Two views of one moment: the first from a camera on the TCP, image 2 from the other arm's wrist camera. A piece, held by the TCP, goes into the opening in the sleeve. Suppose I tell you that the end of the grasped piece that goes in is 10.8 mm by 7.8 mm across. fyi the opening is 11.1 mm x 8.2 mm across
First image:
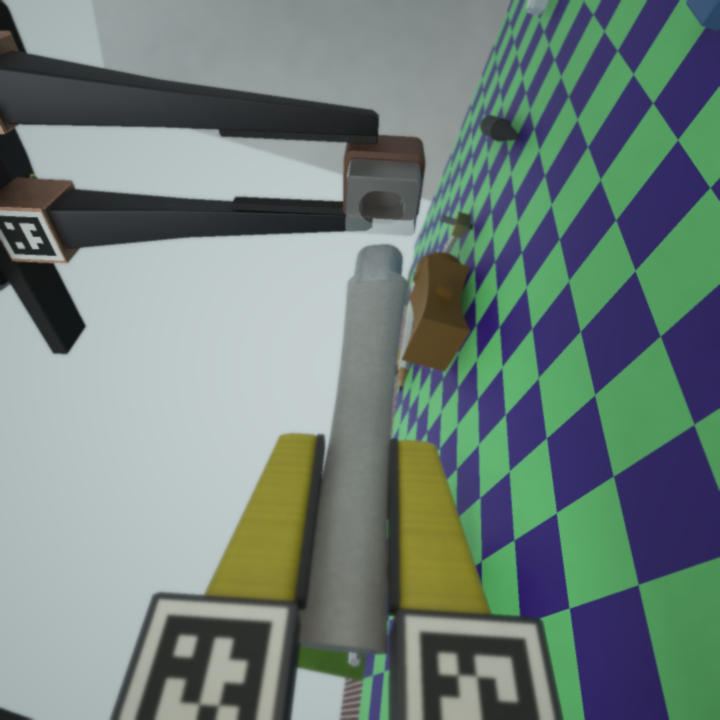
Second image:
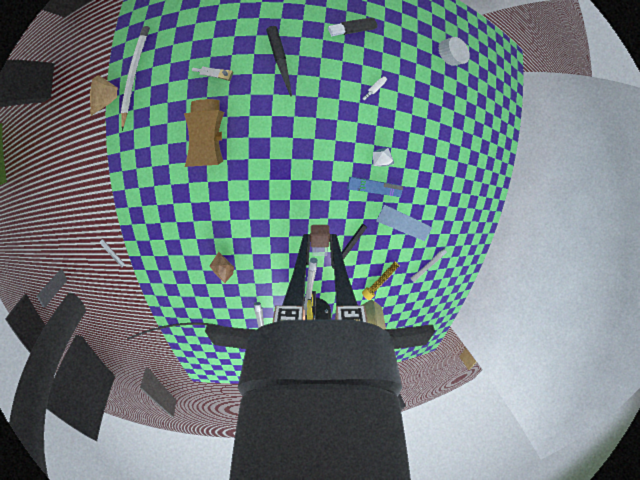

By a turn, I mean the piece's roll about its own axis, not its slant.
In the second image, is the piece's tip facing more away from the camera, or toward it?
toward

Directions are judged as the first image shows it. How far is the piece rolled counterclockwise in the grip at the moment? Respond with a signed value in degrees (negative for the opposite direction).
12

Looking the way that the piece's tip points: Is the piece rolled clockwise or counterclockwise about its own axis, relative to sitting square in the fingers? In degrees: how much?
12 deg counterclockwise
